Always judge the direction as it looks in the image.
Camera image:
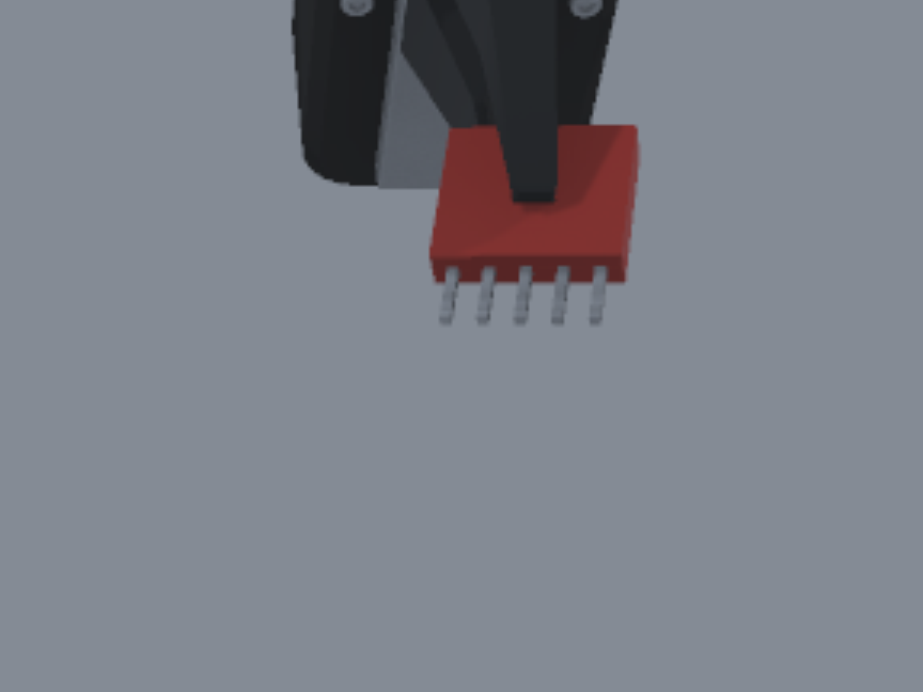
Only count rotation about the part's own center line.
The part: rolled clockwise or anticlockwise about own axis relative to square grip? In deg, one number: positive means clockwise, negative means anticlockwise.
-14
